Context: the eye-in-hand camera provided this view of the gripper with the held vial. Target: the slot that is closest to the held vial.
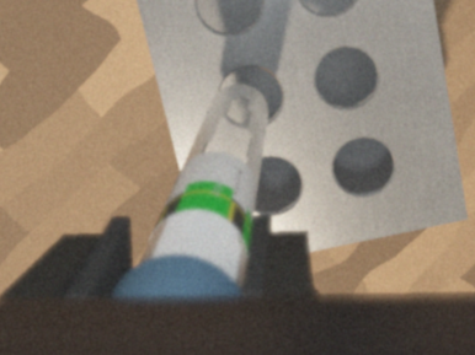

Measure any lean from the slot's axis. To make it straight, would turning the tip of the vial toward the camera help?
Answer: Yes
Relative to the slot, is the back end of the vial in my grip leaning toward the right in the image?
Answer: No
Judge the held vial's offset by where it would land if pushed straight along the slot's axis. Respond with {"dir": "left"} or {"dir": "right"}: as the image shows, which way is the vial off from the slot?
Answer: {"dir": "left"}
